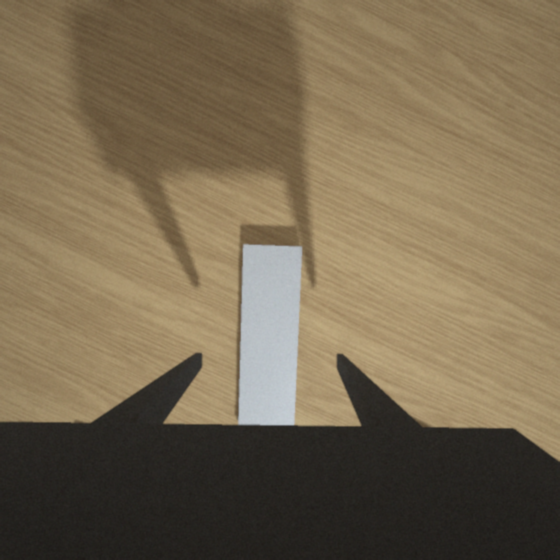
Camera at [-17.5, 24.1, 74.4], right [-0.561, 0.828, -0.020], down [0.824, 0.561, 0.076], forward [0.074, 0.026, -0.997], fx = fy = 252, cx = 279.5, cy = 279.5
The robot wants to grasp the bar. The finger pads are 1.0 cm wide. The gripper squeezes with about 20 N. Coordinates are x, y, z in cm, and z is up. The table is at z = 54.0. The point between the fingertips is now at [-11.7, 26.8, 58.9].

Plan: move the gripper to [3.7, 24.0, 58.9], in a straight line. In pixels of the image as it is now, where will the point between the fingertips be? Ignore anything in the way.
[107, 519]

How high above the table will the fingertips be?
4.9 cm

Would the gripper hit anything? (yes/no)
no
